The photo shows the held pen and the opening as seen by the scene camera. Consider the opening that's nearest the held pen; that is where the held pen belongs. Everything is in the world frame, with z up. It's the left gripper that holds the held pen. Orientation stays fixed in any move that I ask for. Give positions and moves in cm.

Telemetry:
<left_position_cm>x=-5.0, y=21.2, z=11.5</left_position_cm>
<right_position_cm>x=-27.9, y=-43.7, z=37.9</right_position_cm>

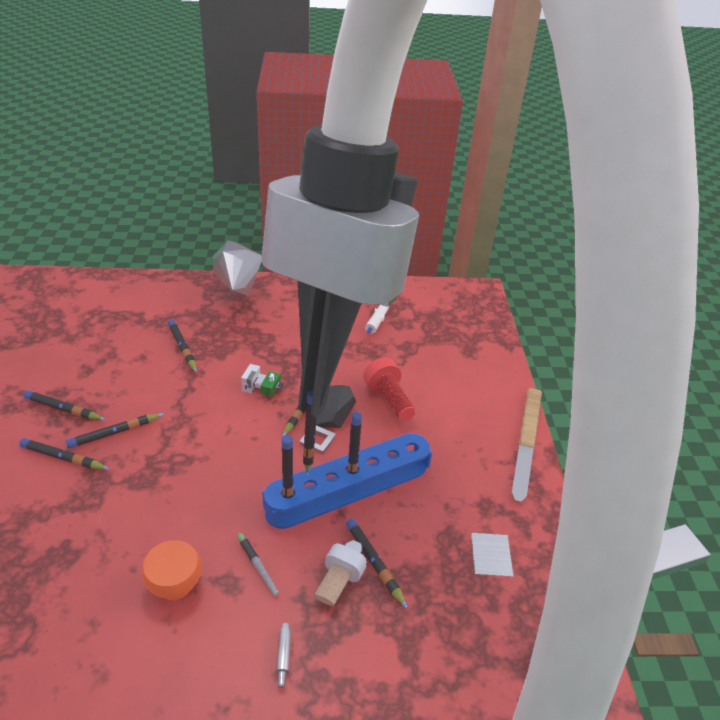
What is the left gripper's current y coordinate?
21.2 cm

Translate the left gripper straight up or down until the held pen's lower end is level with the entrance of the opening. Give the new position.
x=-5.0, y=21.2, z=10.6

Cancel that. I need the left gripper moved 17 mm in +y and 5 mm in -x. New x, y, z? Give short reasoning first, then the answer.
Now at x=-5.0, y=21.2, z=11.5
Move by x=-0.5, y=1.7, z=0.0
x: -5.0 - 0.5 = -5.5
y: 21.2 + 1.7 = 22.9
z: 11.5 + 0.0 = 11.5
=> x=-5.5, y=22.9, z=11.5
